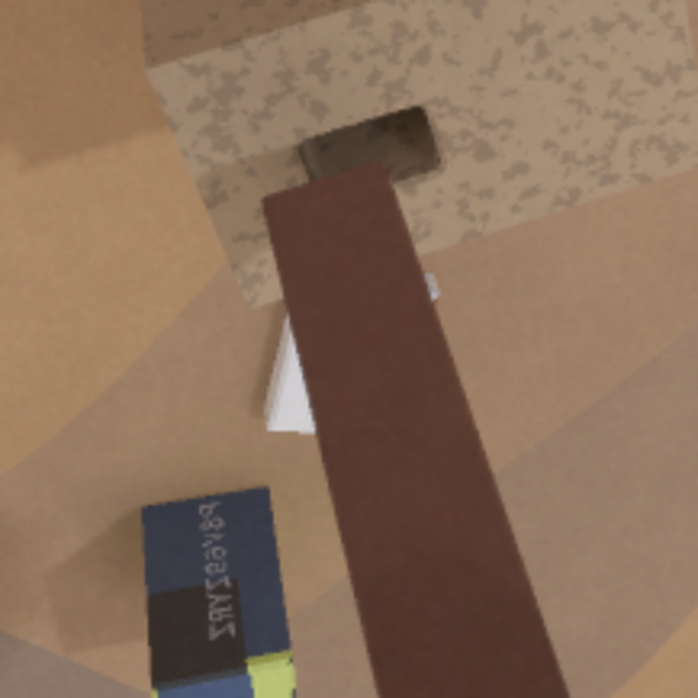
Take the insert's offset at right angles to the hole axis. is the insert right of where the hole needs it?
no
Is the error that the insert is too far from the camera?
No
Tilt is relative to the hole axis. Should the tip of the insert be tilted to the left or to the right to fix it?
The tip should be tilted to the right.
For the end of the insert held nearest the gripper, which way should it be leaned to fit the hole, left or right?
left
